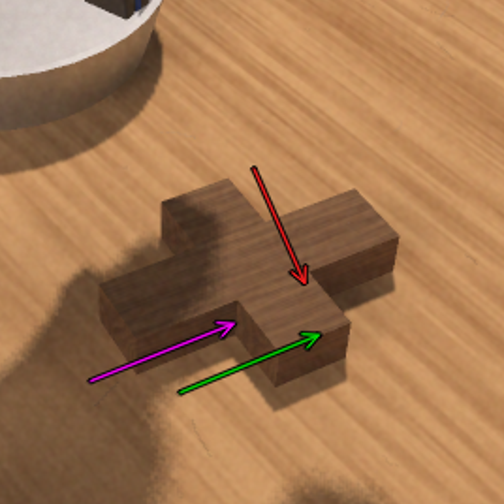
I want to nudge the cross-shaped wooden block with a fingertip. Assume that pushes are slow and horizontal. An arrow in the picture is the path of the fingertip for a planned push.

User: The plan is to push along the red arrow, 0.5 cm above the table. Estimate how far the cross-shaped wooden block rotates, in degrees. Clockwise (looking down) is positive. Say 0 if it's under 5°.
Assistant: 23

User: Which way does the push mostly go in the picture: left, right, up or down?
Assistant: down

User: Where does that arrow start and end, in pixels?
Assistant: From (253, 168) to (304, 282)
